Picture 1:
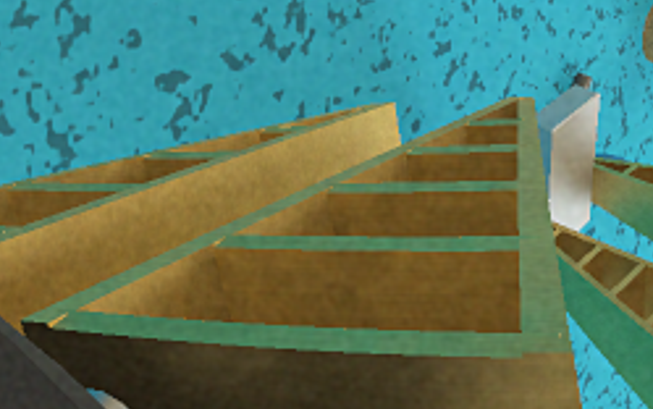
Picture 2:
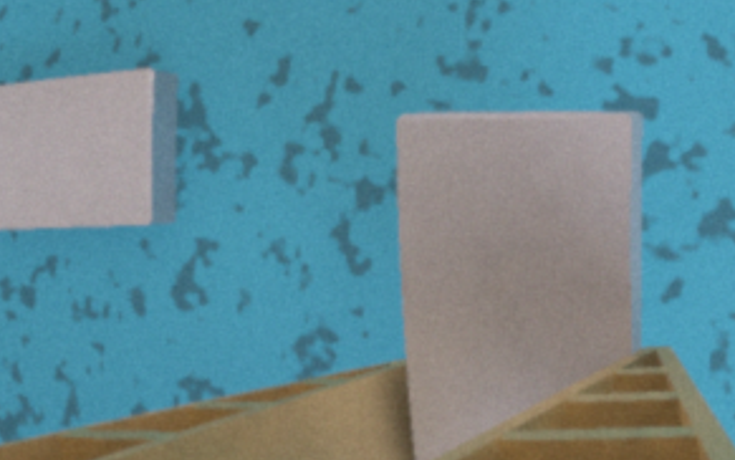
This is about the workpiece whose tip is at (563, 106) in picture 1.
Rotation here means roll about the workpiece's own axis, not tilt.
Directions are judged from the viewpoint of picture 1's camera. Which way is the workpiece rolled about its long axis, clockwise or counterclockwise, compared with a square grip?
counterclockwise
